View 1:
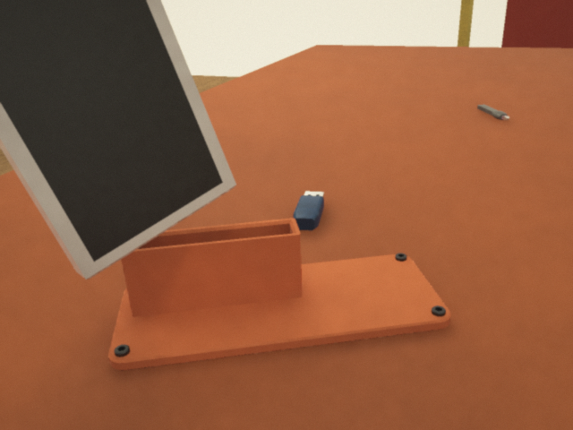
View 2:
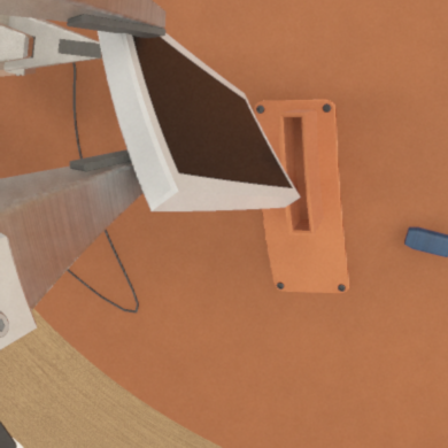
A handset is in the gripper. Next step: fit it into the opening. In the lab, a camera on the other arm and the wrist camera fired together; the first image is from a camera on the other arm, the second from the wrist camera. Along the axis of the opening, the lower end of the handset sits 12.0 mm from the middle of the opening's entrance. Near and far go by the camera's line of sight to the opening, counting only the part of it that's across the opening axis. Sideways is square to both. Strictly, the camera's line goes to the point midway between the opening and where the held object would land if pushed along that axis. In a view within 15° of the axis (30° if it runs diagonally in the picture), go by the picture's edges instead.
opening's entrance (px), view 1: [211, 234]
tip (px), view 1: [162, 227]
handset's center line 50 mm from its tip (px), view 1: [101, 105]
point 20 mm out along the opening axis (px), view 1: [206, 190]
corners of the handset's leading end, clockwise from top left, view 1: [81, 273], [223, 185], [233, 187], [89, 279]
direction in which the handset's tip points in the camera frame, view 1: [0.31, 0.85, 0.44]
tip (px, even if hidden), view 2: [263, 149]
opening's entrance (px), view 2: [295, 176]
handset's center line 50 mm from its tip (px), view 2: [223, 133]
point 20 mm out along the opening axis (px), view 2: [285, 184]
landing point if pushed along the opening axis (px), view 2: [269, 145]
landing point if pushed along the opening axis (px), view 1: [166, 255]

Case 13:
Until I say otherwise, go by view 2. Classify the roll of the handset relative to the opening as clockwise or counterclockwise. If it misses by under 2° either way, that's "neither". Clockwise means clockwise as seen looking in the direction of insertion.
counterclockwise

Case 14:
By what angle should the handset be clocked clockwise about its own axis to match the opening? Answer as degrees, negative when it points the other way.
+32

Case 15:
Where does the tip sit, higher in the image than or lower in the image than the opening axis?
higher

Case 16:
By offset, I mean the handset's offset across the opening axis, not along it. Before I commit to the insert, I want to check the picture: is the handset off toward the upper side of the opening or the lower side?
It's off toward the upper side in the picture.

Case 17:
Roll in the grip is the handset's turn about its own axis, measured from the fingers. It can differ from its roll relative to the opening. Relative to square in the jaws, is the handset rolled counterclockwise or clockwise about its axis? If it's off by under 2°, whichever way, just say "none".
counterclockwise

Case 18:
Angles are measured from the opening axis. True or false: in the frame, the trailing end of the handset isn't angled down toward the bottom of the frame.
True

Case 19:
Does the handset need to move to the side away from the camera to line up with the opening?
No

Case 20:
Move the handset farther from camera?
No
